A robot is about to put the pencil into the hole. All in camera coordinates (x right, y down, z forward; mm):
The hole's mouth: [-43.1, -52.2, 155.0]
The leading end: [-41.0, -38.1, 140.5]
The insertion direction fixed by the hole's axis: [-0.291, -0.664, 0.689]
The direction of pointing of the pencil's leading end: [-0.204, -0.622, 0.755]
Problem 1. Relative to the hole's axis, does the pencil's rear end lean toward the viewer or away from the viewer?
Toward
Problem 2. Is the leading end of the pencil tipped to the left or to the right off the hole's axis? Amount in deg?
Right, 5°
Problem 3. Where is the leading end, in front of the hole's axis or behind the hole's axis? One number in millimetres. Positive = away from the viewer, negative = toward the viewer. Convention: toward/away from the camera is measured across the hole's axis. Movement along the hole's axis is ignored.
+0.1
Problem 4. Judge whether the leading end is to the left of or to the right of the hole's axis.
Left
